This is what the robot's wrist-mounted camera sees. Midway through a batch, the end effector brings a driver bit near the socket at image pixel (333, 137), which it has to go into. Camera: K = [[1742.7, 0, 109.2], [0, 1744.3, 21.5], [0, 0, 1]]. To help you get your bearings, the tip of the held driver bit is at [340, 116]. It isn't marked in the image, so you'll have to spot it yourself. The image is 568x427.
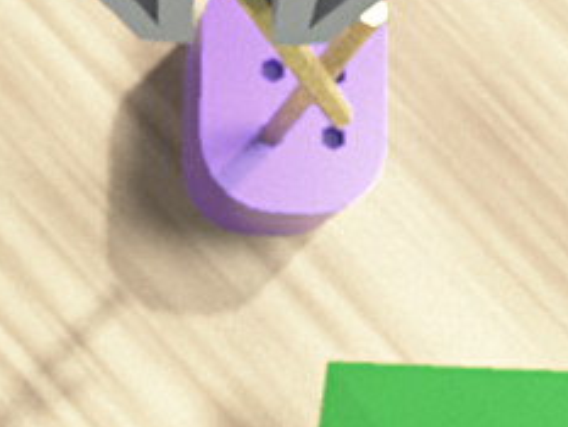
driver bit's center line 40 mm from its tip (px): [270, 19]
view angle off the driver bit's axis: 15°
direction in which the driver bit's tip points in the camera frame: [0.28, 0.27, 0.92]
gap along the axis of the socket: 30.7 mm
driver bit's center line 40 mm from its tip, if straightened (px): [427, 27]
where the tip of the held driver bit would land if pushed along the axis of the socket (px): [294, 164]
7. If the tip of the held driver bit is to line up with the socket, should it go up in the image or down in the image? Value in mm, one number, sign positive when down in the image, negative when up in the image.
-3.5
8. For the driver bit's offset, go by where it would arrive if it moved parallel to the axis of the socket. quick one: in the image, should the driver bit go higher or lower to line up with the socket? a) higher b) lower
a
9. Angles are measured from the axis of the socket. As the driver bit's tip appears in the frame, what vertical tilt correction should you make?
Tip tilted up
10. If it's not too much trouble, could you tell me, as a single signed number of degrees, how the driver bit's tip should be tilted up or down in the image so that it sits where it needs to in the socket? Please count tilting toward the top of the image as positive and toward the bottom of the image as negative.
+2°
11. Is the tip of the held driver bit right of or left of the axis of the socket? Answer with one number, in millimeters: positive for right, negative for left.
-5.1
